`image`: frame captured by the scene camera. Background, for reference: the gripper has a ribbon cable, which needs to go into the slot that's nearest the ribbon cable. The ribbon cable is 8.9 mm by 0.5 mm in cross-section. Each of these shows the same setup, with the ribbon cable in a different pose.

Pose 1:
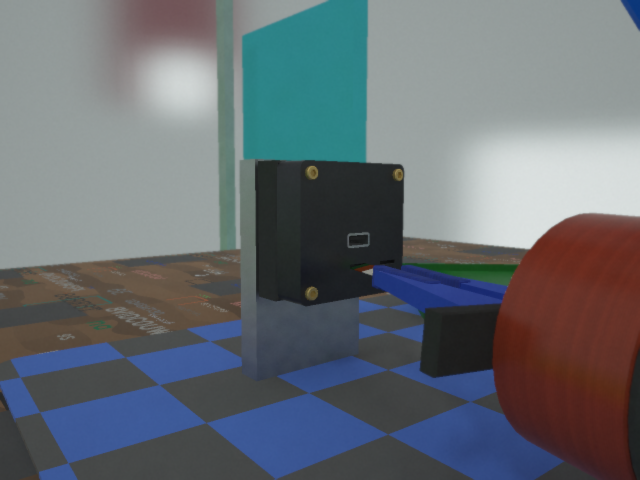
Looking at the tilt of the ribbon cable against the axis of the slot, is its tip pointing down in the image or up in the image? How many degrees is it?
4° up
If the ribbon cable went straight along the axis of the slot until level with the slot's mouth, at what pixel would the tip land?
(354, 265)
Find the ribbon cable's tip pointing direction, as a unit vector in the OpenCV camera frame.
[-0.48, -0.12, 0.87]

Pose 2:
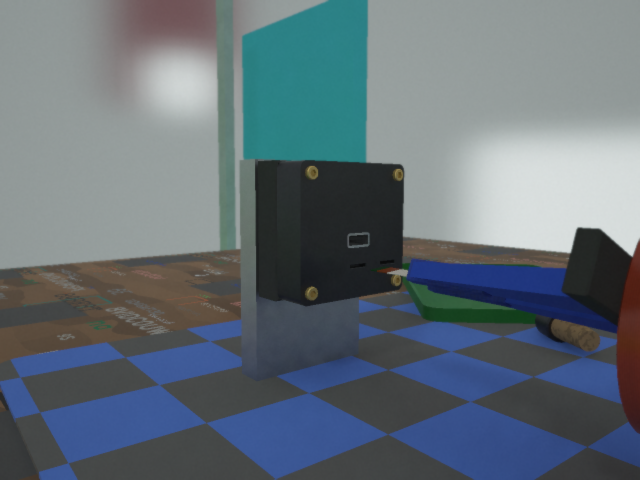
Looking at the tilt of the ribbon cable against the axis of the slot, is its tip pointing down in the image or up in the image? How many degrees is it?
0°
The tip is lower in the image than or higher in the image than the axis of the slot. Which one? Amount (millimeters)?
0.3 mm higher
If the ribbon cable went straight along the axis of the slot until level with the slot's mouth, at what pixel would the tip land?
(353, 264)
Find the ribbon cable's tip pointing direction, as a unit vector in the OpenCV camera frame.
[-0.63, -0.08, 0.77]

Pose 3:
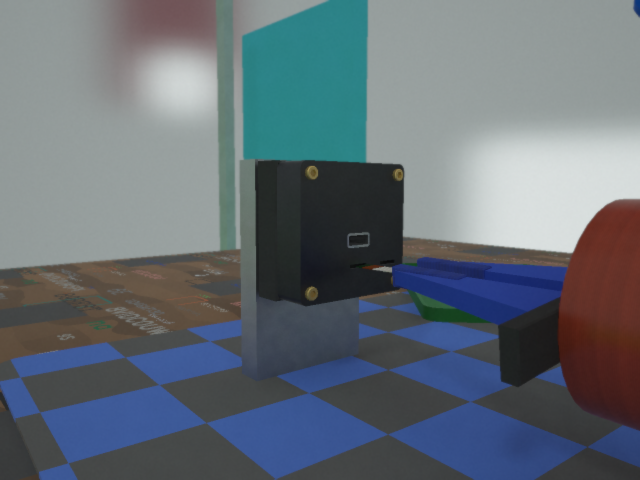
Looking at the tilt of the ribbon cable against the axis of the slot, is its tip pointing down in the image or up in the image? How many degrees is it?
1° down
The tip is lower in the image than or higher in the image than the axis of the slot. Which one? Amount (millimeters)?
0.4 mm higher
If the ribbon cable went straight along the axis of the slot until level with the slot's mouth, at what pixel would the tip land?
(361, 265)
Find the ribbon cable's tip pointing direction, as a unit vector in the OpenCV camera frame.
[-0.70, -0.08, 0.71]

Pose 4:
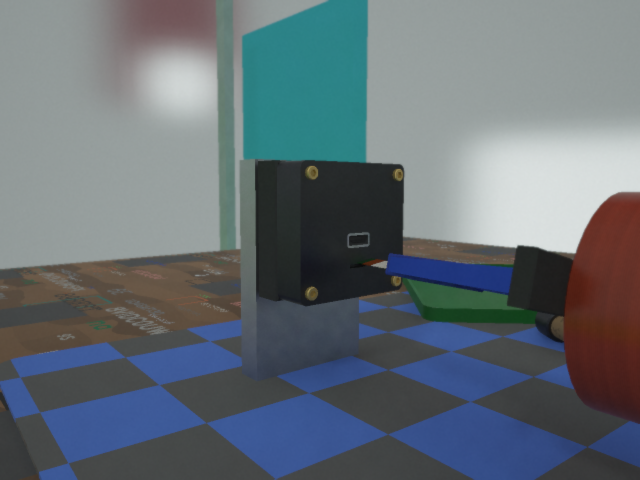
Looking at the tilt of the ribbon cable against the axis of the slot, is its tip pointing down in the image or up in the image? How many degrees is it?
1° up
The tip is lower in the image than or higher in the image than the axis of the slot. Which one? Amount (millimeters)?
2.8 mm higher
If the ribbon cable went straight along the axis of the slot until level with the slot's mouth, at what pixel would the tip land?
(362, 260)
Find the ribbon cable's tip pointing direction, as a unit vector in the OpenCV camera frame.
[-0.58, -0.08, 0.81]

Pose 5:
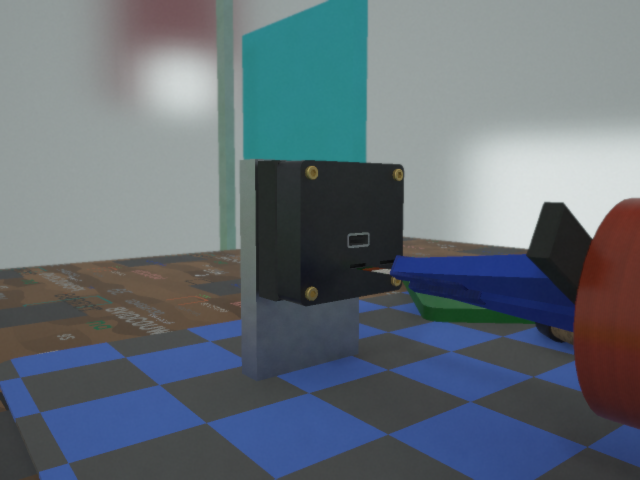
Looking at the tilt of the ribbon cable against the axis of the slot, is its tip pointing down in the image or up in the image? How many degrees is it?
1° down
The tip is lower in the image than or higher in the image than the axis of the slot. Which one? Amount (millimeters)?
0.4 mm lower
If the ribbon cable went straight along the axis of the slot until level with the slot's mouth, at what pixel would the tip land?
(358, 266)
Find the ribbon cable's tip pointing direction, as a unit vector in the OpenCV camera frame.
[-0.64, -0.07, 0.77]

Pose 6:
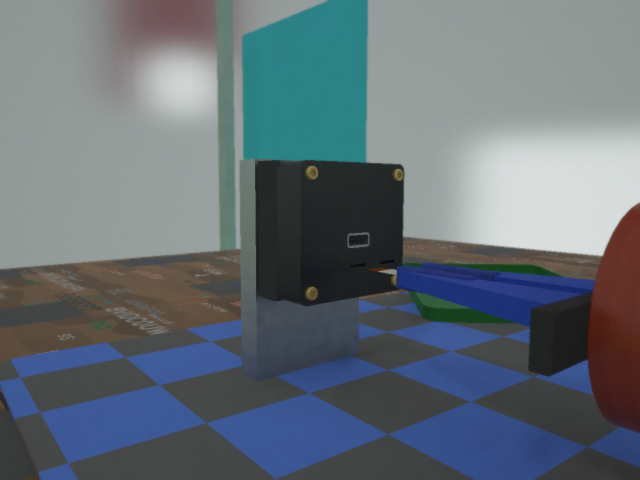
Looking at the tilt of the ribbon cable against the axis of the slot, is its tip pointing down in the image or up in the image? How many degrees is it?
0°
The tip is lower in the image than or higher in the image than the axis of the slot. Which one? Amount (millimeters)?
0.0 mm
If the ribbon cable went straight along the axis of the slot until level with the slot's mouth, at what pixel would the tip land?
(358, 265)
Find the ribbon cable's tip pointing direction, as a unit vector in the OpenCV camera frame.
[-0.63, -0.08, 0.77]

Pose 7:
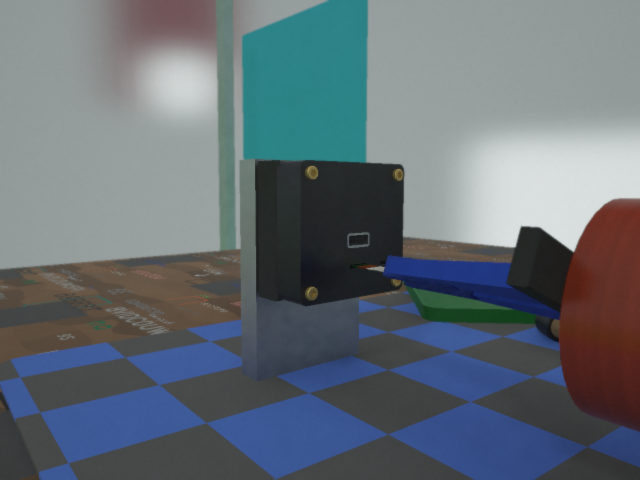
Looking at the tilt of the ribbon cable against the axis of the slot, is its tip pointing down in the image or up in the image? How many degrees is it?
0°
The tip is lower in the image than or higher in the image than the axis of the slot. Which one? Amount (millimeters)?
0.4 mm higher
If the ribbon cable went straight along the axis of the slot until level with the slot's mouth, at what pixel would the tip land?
(358, 265)
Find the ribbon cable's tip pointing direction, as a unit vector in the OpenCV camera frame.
[-0.63, -0.08, 0.77]
